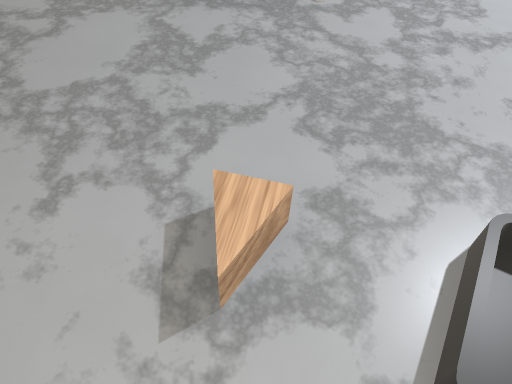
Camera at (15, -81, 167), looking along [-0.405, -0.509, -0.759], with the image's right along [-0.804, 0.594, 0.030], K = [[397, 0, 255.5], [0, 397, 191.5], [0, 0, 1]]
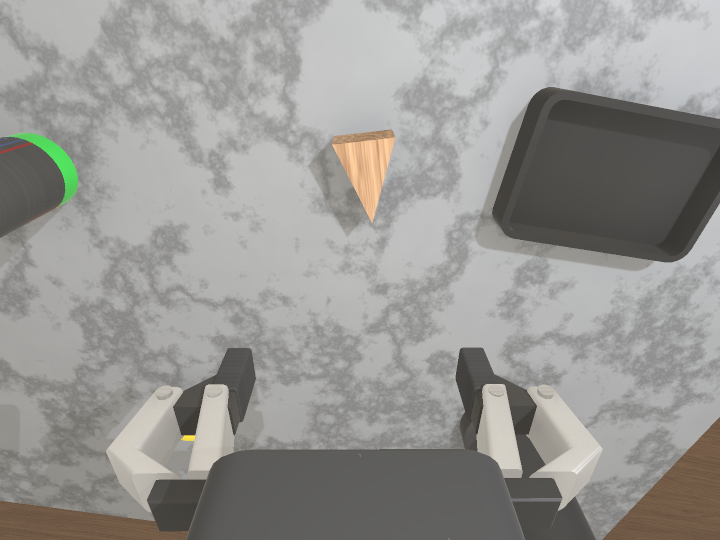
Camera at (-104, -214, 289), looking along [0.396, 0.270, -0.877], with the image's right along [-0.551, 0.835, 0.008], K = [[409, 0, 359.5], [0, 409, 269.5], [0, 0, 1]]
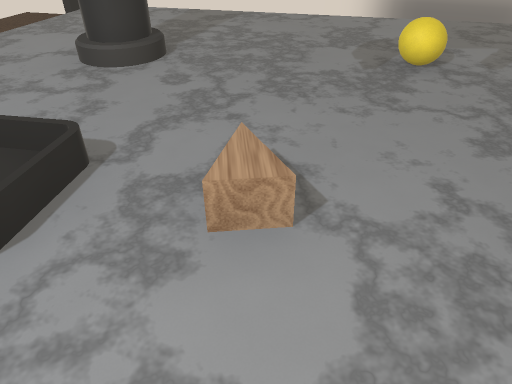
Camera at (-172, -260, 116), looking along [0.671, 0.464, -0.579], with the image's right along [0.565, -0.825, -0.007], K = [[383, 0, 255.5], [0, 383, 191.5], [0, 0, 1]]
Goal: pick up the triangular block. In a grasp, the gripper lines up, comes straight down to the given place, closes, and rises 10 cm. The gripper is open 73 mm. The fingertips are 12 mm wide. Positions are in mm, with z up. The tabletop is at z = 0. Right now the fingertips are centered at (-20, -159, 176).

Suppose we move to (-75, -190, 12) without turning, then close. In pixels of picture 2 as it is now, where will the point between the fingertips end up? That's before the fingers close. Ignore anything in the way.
(363, 113)

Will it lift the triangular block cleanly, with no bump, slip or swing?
No

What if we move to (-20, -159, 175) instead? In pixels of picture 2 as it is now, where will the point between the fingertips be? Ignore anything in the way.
(356, 360)

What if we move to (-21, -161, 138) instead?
(354, 302)
